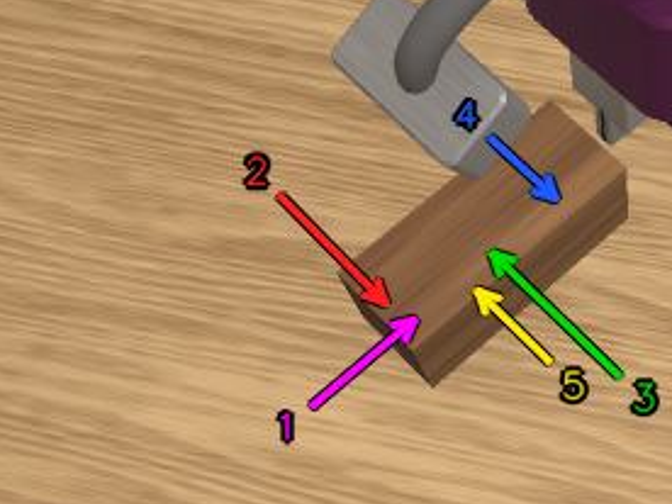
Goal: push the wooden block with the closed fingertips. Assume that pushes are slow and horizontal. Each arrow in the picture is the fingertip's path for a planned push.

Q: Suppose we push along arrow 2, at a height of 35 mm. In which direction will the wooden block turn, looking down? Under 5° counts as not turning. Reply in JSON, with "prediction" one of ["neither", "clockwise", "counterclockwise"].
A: {"prediction": "counterclockwise"}
